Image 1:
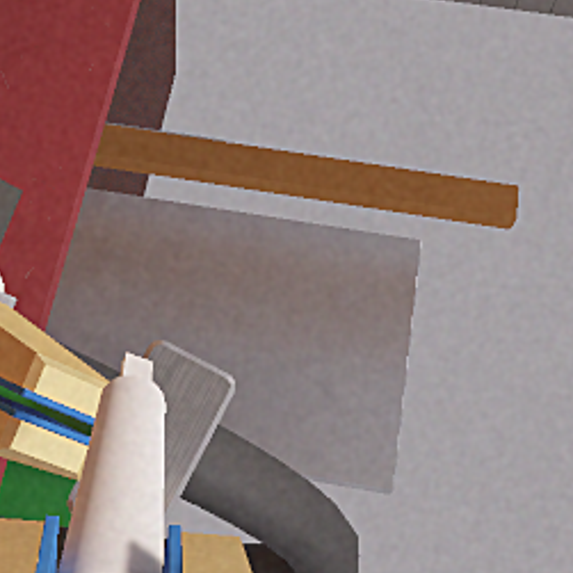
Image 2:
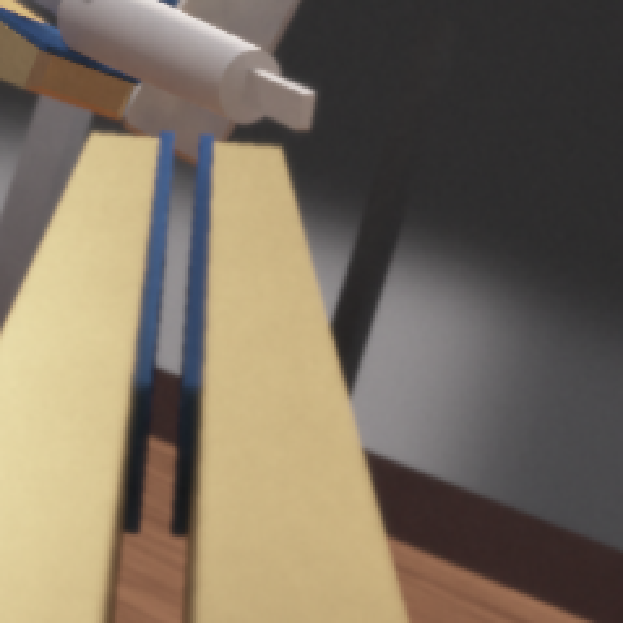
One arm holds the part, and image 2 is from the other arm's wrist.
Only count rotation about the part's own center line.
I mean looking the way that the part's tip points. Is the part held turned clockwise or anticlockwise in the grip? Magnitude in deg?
16° clockwise
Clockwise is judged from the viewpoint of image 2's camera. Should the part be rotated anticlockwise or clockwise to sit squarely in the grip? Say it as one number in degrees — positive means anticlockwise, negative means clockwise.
-16
